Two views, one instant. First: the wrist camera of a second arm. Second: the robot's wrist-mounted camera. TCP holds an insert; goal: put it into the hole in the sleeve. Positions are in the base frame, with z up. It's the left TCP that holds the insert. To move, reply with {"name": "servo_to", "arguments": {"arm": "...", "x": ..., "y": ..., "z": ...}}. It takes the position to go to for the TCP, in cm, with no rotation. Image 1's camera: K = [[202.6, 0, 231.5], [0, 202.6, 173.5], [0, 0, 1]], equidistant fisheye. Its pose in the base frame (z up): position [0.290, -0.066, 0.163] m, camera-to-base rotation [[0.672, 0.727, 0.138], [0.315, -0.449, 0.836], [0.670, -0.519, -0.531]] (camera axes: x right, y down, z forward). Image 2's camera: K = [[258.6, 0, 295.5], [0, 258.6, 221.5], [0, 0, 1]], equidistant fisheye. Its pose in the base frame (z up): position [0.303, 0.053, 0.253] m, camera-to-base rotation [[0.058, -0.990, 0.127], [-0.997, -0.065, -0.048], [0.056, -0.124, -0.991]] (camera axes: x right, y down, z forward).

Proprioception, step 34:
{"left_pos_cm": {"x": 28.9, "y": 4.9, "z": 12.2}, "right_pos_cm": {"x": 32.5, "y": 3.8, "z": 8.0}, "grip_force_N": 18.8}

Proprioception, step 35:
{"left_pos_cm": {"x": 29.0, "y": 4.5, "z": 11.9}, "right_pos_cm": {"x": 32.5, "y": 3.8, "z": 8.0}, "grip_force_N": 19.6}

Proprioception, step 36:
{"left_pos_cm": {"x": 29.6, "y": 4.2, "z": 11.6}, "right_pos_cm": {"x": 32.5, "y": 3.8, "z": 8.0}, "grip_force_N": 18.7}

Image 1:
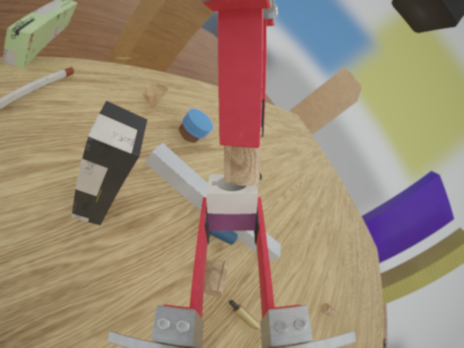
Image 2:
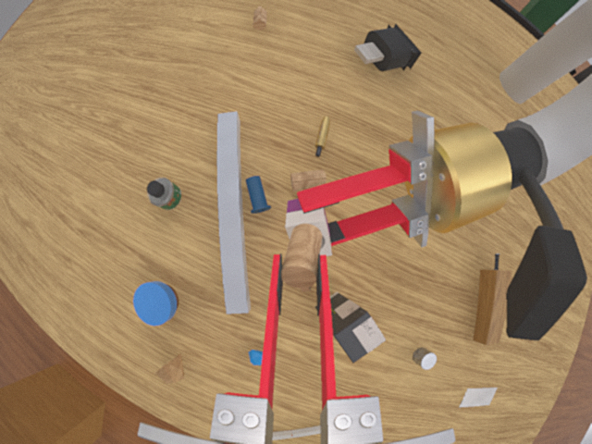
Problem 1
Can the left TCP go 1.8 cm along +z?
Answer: {"name": "servo_to", "arguments": {"arm": "left", "x": 29.6, "y": 4.2, "z": 13.4}}
